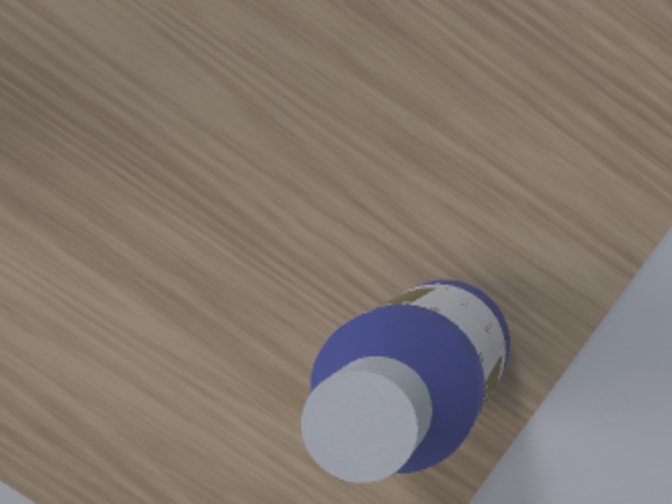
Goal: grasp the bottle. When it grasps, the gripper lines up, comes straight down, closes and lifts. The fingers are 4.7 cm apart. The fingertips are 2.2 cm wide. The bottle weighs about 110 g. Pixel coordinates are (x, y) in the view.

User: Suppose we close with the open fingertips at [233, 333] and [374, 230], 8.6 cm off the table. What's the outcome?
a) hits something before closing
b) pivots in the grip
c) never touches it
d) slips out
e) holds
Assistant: c
